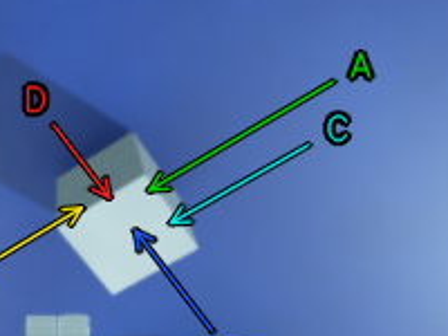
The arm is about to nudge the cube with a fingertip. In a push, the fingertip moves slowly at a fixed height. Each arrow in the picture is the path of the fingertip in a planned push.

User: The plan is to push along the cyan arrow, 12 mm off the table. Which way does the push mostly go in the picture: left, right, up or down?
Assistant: left

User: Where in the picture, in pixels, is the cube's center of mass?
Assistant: (123, 211)

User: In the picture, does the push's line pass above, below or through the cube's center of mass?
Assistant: Below it

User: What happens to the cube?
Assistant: It slides, and turns clockwise by about 35° (seen from above).
